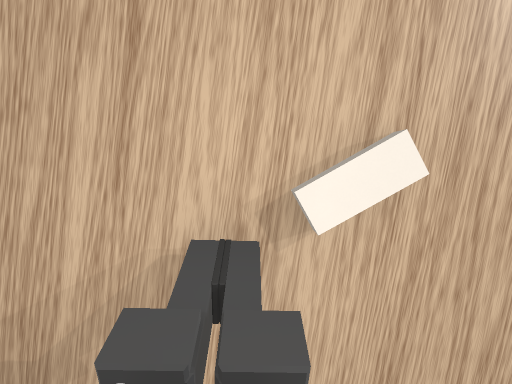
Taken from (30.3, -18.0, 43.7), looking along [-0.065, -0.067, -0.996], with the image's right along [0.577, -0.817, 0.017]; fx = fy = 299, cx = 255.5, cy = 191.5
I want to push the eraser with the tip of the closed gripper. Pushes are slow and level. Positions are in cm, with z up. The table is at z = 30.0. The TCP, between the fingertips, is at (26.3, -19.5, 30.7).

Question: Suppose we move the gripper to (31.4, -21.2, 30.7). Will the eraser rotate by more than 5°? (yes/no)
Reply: yes

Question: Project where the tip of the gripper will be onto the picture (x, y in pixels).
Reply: (324, 186)

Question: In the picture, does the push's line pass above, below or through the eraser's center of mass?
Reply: Above it
